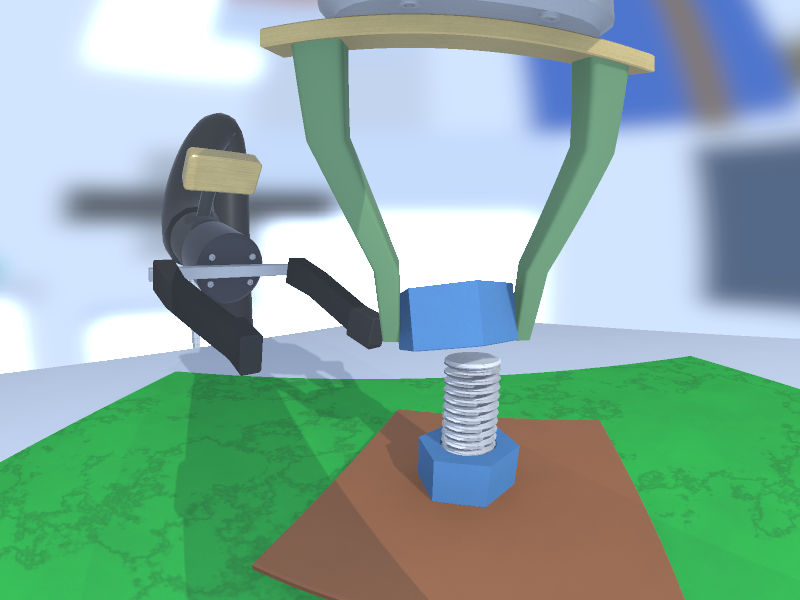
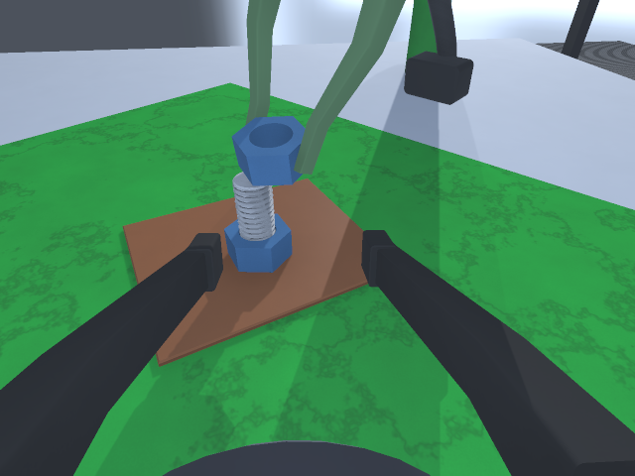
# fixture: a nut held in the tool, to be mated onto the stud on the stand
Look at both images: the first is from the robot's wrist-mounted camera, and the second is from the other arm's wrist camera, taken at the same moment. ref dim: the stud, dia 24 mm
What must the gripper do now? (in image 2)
Tilt the nut's rear end 4.8° right and 9.6° away from the camera, pivoting on its lower end. Move the nut 14.8 mm left and 0.6 mm towards the camera. Then push it straight on.

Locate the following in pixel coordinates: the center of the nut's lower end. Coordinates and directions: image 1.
(457, 345)

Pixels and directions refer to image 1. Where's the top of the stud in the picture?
(472, 357)

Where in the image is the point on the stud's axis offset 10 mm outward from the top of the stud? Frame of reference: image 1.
(473, 333)

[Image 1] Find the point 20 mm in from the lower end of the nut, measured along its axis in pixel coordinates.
(452, 290)

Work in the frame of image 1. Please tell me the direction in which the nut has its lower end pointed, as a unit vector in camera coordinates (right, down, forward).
[0.08, 0.99, -0.09]

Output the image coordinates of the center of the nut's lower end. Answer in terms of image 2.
(275, 164)

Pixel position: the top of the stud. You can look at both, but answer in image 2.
(251, 178)

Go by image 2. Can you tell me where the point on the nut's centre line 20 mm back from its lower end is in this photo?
(271, 135)

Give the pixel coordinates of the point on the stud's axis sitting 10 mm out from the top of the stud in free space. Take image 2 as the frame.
(250, 163)

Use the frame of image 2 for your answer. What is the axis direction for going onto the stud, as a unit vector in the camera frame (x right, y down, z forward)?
[0.00, 0.80, 0.61]

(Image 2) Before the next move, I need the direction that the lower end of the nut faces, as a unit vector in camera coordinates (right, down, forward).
[0.05, 0.67, 0.74]

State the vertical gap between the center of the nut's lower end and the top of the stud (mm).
7.7 mm

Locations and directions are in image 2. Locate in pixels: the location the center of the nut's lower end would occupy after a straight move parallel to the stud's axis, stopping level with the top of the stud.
(276, 176)

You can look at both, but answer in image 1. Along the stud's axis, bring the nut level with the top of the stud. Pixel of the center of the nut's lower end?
(456, 366)

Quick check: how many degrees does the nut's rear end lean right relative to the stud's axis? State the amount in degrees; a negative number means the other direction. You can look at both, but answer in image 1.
-6.3

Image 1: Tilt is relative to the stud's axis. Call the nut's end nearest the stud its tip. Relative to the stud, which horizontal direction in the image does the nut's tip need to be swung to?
Left

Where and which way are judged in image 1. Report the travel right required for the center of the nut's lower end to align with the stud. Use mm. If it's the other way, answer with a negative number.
6.1

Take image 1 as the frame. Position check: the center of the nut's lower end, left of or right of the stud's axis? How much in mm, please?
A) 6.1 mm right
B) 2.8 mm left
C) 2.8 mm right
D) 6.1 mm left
D
